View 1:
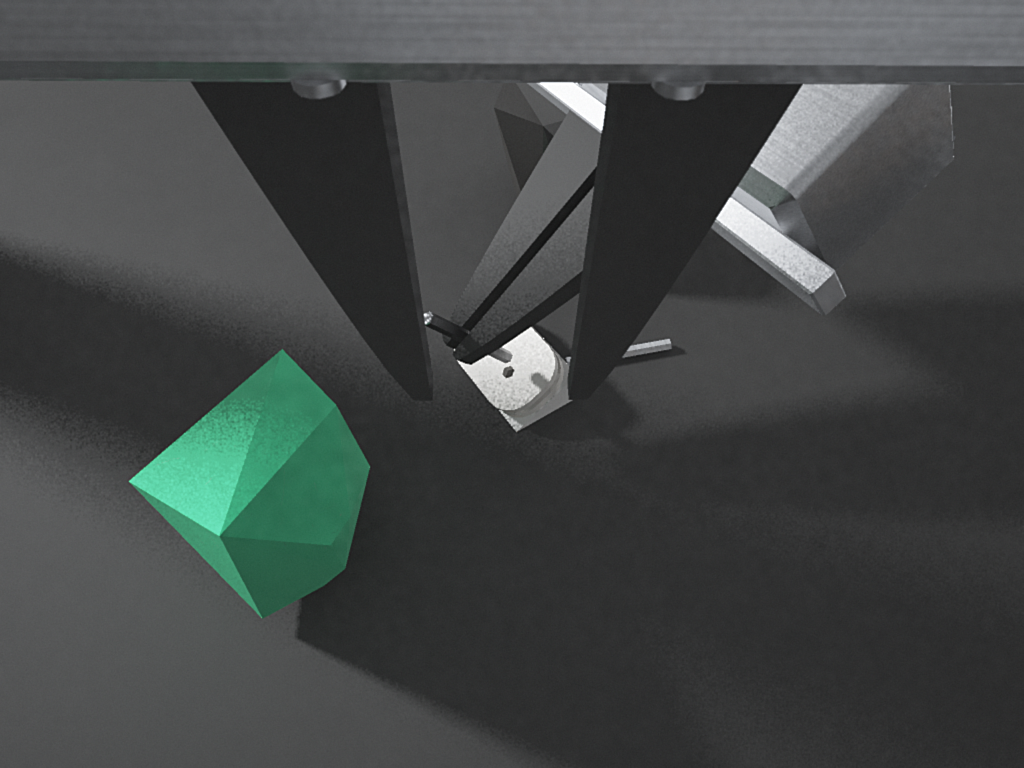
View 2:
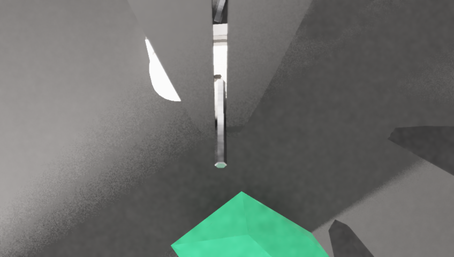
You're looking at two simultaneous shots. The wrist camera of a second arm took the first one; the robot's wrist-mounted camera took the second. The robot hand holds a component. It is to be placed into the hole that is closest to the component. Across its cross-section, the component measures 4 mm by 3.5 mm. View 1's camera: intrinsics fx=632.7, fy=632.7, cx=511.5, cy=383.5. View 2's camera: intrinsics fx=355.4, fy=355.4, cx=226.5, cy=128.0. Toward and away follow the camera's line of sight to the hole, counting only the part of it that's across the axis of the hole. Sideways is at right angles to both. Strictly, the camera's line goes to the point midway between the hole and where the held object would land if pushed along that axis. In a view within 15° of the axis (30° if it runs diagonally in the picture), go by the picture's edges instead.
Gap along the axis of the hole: 7.1 mm
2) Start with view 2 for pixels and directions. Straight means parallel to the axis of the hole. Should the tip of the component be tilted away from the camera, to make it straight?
Yes
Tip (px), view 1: [508, 357]
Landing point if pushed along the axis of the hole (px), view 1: [518, 366]
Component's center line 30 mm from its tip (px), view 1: [442, 325]
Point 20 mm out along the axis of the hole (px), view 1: [478, 346]
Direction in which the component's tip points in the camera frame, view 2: [-0.01, -0.82, 0.57]
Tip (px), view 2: [220, 82]
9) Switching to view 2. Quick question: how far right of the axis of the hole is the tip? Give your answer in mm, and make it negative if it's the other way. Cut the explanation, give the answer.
0.9
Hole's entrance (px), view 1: [508, 372]
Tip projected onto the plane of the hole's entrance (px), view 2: [219, 71]
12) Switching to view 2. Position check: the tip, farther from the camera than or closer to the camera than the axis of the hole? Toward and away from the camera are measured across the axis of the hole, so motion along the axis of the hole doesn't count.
Closer
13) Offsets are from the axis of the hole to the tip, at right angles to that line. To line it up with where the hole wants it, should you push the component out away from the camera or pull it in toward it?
Push out
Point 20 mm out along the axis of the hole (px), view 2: [219, 111]
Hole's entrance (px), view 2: [217, 78]
